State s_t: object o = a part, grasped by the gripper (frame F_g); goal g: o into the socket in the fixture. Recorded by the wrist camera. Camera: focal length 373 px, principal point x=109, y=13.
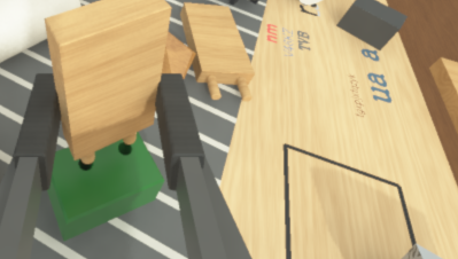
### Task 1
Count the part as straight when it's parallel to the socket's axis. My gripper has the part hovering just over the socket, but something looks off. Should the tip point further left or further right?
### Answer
Further left.

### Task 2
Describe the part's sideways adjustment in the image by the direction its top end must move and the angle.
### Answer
Right, 7°

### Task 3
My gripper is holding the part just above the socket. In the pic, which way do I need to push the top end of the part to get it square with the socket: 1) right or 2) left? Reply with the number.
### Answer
1

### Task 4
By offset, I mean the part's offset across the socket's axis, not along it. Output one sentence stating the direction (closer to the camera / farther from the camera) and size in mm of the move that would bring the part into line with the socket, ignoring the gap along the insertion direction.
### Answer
Move it 2 mm farther from the camera.

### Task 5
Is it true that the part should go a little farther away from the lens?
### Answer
Yes

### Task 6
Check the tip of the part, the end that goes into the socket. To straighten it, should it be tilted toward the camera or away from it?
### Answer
Toward the camera

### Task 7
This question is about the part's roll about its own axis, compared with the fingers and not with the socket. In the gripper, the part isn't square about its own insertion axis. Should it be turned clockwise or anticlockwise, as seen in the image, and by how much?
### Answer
clockwise, 26°

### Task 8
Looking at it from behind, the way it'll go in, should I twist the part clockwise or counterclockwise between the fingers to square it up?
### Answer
clockwise
